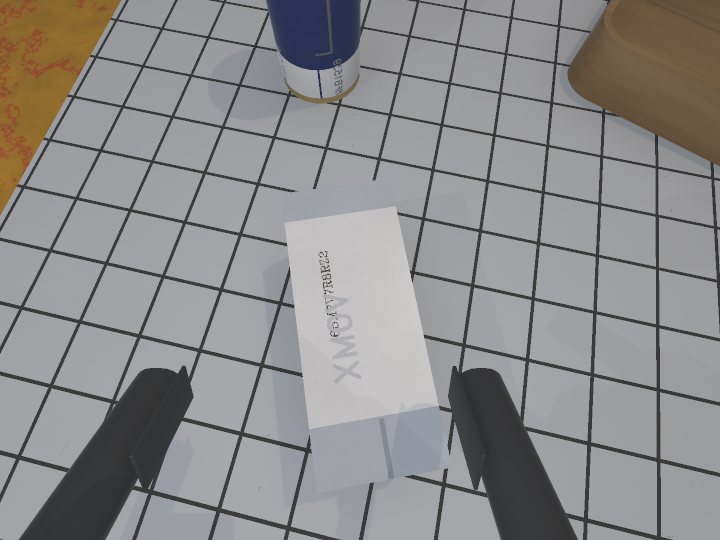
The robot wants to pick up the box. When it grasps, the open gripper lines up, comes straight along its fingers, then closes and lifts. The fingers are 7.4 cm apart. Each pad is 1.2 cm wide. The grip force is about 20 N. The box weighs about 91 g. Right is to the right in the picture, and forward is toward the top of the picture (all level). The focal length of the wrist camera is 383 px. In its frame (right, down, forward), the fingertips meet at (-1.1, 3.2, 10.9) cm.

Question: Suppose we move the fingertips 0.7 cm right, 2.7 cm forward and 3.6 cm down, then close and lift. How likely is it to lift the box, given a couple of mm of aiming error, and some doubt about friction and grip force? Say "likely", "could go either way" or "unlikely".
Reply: likely

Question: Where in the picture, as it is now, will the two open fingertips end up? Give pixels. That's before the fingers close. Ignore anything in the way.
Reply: (253, 311) and (440, 311)

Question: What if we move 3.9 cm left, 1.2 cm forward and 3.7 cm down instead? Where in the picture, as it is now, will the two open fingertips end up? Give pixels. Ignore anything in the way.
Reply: (130, 351) and (323, 351)

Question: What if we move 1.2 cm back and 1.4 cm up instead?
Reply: (159, 433) and (467, 433)

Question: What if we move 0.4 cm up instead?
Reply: (184, 381) and (453, 381)
